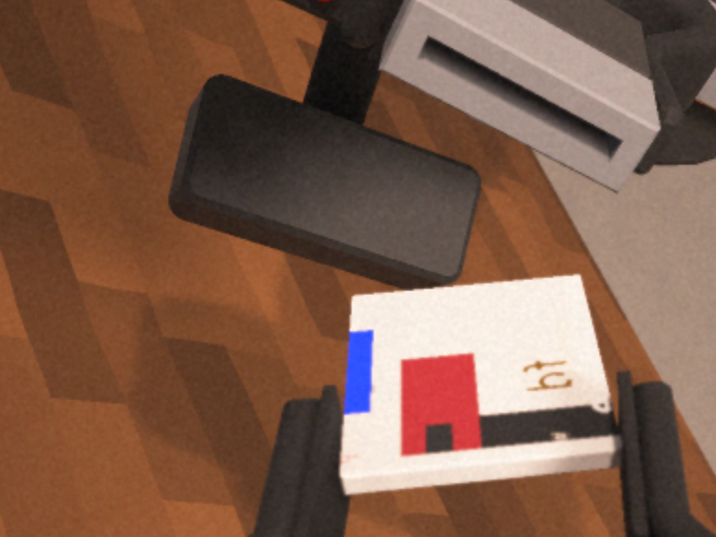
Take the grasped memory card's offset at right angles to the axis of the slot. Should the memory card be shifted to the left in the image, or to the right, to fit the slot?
It should be shifted to the right.
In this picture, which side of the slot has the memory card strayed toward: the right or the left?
It has strayed toward the left.
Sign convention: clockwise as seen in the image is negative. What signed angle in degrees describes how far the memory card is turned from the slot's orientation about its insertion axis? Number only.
32
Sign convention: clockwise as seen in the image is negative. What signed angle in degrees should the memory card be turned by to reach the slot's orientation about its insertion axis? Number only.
-32
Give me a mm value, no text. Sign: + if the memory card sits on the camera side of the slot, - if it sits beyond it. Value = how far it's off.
-11.4
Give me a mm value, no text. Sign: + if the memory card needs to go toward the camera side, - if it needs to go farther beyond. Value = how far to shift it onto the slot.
11.4
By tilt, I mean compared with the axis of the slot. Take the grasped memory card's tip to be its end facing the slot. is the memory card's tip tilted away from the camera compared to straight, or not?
yes
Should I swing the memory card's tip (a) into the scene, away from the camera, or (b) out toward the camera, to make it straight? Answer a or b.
b
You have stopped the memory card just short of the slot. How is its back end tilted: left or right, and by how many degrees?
Right, 4°
